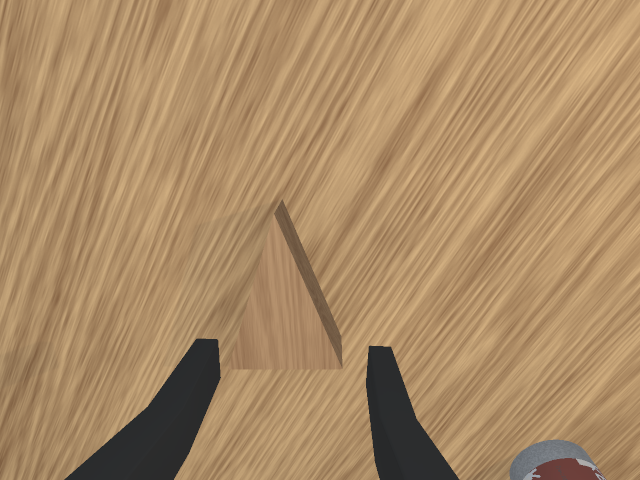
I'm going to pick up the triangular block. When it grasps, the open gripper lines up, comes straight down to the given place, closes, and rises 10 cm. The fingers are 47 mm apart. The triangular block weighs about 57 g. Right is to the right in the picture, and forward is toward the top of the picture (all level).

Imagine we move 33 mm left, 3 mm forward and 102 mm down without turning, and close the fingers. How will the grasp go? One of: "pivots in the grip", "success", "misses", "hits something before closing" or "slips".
hits something before closing
